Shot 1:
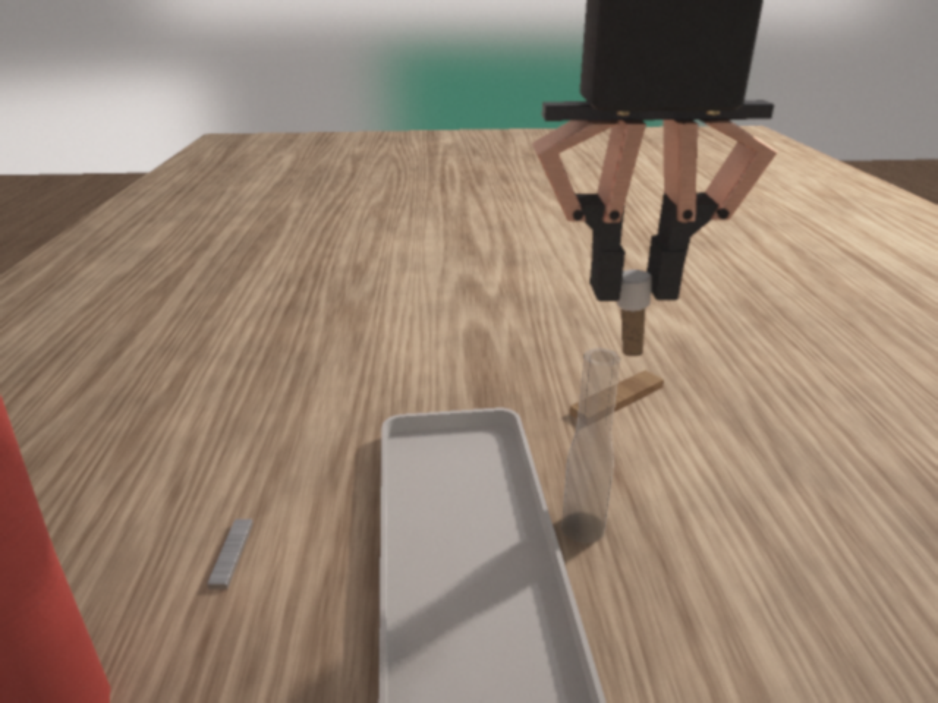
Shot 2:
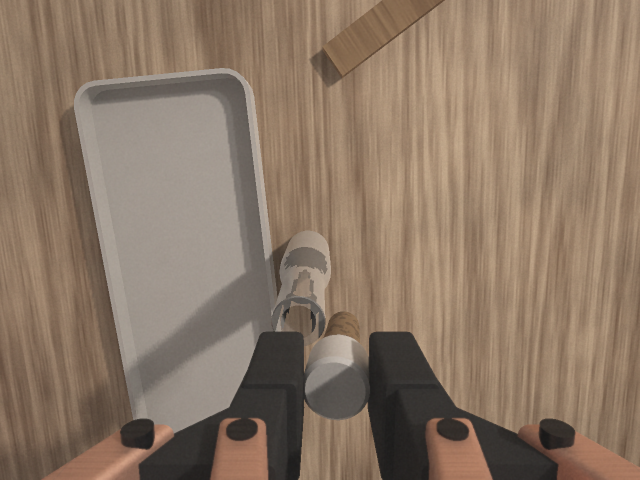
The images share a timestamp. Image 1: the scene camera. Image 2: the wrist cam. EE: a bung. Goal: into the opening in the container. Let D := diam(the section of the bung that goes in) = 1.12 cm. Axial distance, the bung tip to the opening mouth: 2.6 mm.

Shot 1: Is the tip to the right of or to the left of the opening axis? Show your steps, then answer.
Tip at [632, 351], opening at [602, 356]
Gap along the axis ≈ 2.6 mm
Pushed straight in, it lands at [632, 356]
Its miss has a component of 29.9 px to the right
Scale that way ≈ 2.12 px/mm
Offset = 29.9 / 2.12 = 14.1 mm
Answer: Right
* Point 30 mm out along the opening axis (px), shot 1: [608, 300]
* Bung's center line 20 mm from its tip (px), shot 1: [633, 314]
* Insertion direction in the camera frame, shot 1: [0.00, 0.87, 0.49]
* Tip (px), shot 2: [343, 326]
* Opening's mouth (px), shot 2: [298, 322]
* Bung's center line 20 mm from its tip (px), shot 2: [340, 353]
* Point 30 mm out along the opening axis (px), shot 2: [292, 366]
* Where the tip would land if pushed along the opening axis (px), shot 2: [343, 323]
